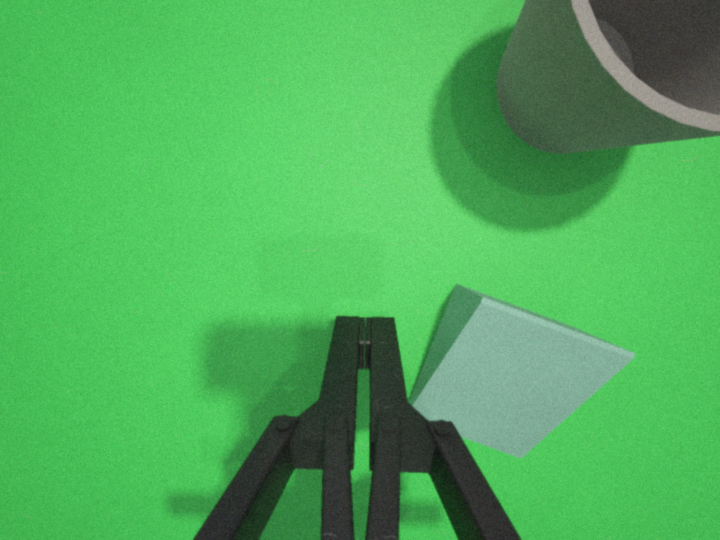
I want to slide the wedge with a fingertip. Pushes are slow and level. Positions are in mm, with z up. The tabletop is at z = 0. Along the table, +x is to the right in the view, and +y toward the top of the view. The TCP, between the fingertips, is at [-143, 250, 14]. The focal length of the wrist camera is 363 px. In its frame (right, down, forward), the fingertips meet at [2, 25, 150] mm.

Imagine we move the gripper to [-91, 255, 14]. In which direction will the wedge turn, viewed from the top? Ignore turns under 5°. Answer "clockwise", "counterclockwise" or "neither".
clockwise
